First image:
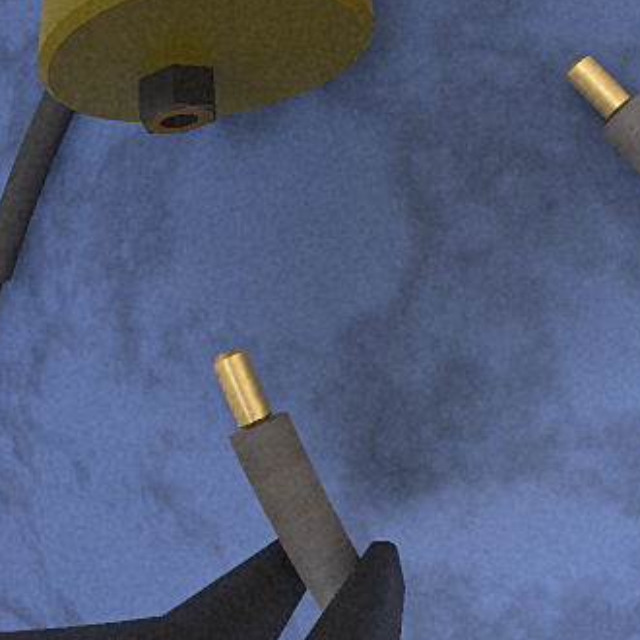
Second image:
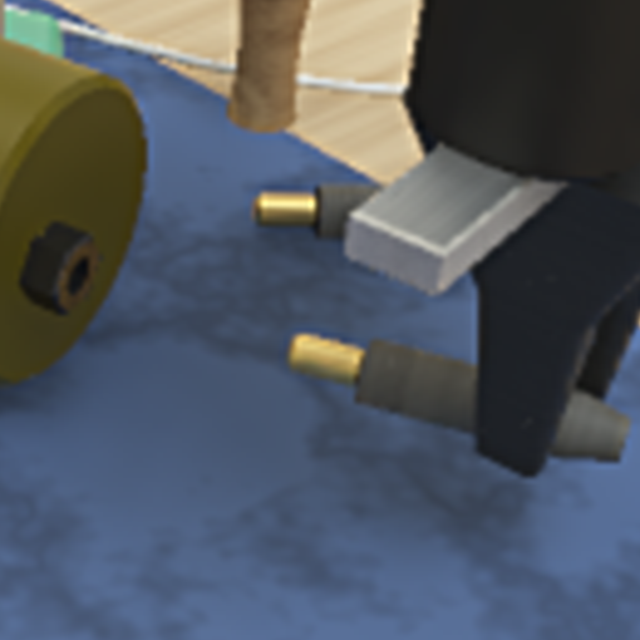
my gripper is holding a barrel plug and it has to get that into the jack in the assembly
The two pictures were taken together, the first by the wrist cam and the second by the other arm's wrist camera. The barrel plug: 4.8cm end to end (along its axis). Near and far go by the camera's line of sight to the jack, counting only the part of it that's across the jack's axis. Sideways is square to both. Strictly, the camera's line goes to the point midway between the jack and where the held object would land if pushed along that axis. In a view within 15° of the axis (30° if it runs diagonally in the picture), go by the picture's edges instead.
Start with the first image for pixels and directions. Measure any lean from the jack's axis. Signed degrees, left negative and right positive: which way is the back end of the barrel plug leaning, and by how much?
+10°

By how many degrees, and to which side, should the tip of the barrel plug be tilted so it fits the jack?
10° to the right

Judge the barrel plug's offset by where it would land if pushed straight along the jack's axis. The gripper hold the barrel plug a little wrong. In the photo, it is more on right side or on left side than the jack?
Right side

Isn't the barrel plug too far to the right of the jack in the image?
Yes
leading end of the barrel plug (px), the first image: (227, 352)
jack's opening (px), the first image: (179, 121)
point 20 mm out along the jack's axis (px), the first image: (193, 254)
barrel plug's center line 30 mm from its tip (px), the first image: (315, 540)
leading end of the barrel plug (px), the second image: (290, 350)
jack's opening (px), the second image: (78, 276)
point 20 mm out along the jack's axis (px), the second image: (193, 323)
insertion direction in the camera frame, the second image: [-0.82, -0.38, 0.42]
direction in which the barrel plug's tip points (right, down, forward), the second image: [-0.92, -0.27, 0.28]
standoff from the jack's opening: 34.5 mm
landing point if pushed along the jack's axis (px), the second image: (88, 267)
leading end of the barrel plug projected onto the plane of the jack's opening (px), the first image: (194, 115)

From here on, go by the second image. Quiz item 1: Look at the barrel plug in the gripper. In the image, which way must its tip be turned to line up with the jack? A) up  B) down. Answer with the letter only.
A

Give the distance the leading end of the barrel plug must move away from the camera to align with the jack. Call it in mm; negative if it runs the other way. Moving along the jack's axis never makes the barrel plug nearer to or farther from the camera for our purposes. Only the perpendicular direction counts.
-2.3

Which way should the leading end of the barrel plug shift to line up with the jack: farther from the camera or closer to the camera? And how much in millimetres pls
closer, 2.3 mm
